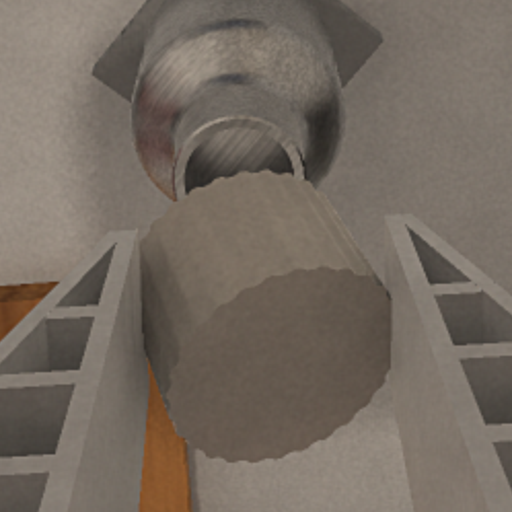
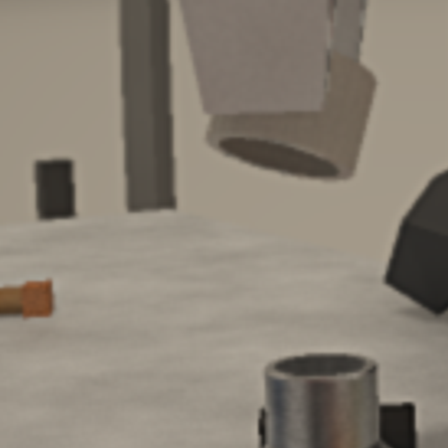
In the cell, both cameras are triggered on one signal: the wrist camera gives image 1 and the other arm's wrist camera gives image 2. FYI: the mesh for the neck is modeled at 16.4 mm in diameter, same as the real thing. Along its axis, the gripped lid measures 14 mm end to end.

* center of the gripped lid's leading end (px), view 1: (236, 264)
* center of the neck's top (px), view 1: (239, 179)
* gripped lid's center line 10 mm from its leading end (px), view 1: (272, 336)
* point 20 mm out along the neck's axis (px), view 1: (240, 261)
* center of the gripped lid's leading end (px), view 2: (279, 158)
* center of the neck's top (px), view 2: (320, 365)
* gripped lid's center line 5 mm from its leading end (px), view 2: (287, 124)
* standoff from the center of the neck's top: 30 mm
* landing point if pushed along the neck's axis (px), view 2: (286, 365)
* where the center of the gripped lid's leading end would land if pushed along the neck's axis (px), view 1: (235, 141)

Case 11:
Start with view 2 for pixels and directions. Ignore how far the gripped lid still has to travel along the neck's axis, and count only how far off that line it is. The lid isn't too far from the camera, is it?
Yes, it is.

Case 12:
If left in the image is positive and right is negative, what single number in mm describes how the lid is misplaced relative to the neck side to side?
+5 mm

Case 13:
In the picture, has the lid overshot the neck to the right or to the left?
It has overshot to the left.

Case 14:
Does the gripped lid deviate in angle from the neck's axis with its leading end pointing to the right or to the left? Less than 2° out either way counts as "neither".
left

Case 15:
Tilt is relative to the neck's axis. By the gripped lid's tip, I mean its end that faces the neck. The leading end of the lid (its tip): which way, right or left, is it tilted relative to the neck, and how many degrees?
Left, 16°

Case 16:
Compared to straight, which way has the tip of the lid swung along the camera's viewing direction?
Toward the camera

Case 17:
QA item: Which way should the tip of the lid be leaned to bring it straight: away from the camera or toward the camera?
The tip should be leaned 16° away from the camera.

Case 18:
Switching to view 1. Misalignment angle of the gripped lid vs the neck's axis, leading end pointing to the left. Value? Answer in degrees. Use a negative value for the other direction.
18

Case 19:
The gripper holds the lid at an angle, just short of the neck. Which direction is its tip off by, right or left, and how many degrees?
Left, 18 degrees
